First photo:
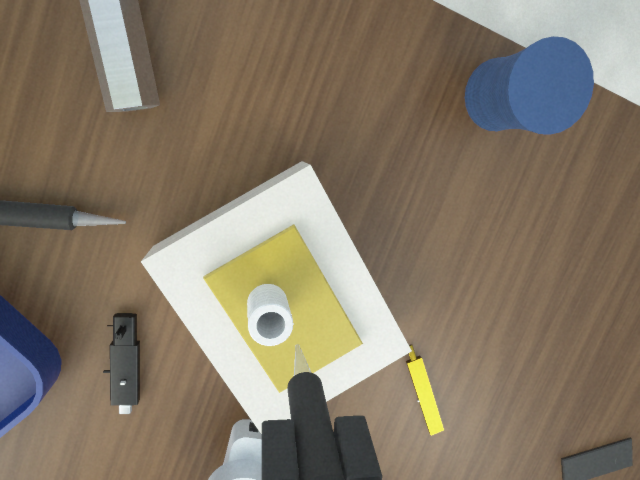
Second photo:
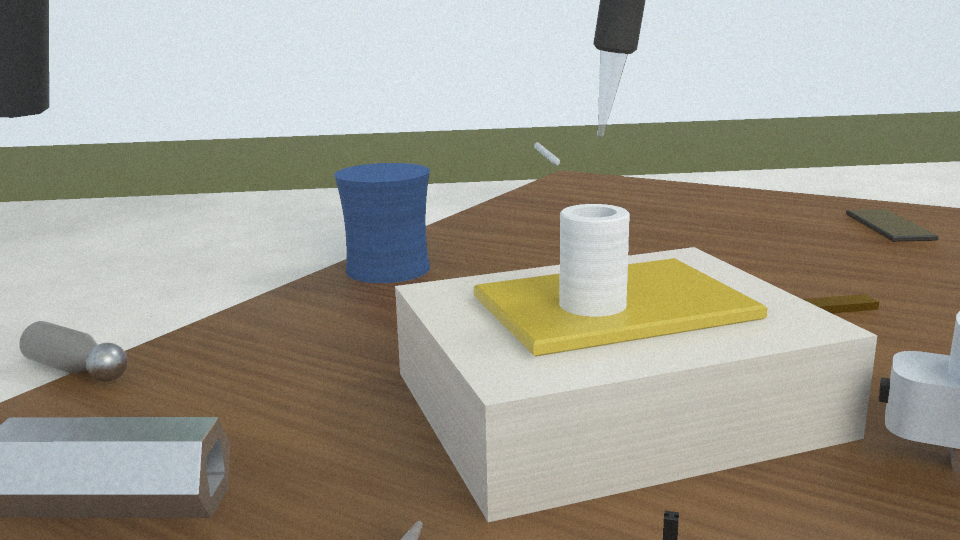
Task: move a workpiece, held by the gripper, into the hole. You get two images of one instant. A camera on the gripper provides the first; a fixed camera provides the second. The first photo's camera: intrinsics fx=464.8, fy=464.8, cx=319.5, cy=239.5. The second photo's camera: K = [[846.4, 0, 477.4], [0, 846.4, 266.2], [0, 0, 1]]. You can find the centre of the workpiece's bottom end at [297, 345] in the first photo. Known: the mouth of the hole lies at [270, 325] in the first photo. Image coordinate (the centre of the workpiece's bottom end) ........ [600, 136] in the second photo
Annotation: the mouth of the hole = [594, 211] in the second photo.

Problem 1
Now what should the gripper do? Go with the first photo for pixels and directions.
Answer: Tilt the workpiece's back end 3° to the right and 8° nearer to the camera, pivoting on its tip. Move the workpiece 0.0077 m to the left and 0.0021 m nearer to the camera. Then slide it straight in.
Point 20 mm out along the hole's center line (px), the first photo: [274, 349]
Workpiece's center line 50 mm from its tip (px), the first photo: [318, 462]
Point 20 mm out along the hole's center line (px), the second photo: [596, 130]
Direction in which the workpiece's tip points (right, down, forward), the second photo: [-0.11, 0.93, 0.35]
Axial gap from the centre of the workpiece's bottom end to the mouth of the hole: 0.0173 m
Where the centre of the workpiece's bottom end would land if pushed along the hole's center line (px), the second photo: [598, 204]
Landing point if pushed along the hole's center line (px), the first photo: [292, 325]
